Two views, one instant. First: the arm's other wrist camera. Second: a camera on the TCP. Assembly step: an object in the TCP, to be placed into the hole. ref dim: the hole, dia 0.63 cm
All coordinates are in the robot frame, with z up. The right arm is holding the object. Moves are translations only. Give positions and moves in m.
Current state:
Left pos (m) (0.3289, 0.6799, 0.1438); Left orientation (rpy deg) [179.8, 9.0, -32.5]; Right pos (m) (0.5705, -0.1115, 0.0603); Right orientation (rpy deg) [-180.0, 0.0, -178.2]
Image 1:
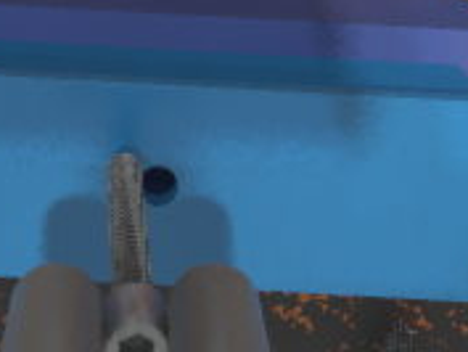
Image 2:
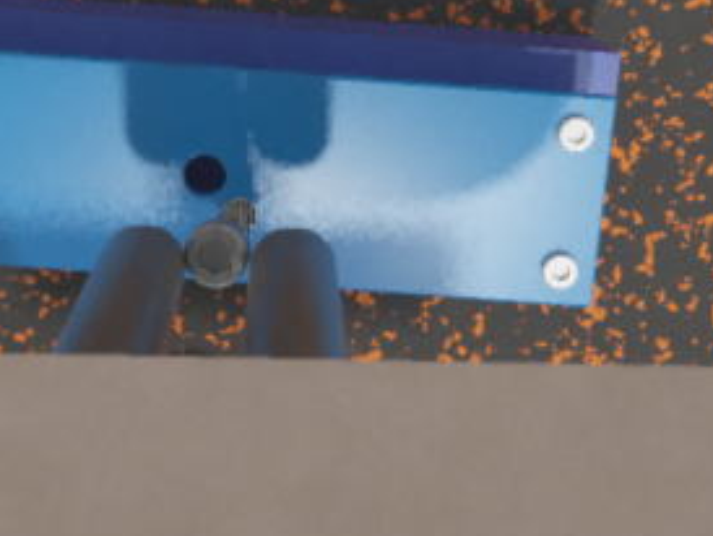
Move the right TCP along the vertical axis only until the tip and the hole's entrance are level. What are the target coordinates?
(0.5705, -0.1115, 0.0575)
